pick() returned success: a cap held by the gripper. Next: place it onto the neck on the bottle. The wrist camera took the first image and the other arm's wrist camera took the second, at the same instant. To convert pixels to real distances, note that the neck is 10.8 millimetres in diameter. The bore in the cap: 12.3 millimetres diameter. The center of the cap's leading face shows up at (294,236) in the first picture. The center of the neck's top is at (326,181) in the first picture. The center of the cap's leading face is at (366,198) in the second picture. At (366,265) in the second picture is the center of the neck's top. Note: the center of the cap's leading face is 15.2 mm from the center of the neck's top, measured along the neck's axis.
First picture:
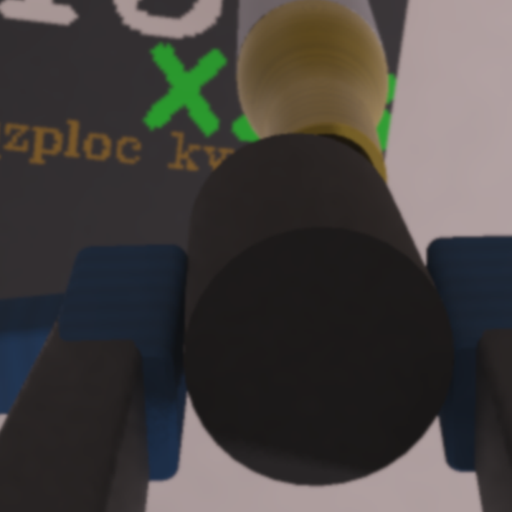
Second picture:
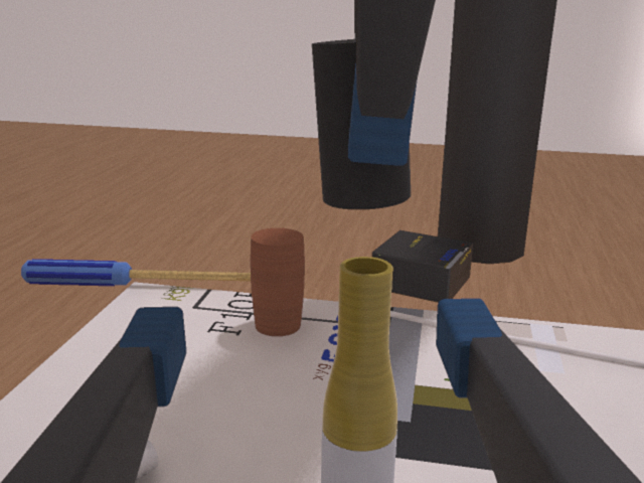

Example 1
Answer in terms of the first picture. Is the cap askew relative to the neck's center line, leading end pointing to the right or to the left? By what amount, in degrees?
left, 2°
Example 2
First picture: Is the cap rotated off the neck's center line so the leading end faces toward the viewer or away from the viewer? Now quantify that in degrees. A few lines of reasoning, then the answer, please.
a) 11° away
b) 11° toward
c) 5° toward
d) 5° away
Leading end at (294,236)
20 mm back along its center line: (310,313)
If it were straight, that would be at (301,338)
The difference has a component of 23.5 px toward the viewer
At about 13.77 px/mm, that's 23.5 / 13.77 = 1.7 mm
Its rear end leans asin(1.7 / 20) = 5° that way, so its leading end points away from the viewer
Answer: d
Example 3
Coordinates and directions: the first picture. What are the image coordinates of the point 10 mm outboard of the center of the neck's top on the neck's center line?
(331,219)
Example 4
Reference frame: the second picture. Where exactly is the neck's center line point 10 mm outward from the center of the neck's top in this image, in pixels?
(368,218)
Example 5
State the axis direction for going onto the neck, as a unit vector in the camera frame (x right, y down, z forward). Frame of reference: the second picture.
[-0.02, 0.94, 0.34]
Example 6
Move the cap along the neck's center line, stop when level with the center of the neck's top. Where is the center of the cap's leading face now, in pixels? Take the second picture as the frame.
(363,271)
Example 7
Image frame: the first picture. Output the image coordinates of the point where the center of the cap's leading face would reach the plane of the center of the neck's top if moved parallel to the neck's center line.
(290,176)
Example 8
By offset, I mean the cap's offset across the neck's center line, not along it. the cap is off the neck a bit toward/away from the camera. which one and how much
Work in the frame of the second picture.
toward, 3.2 mm
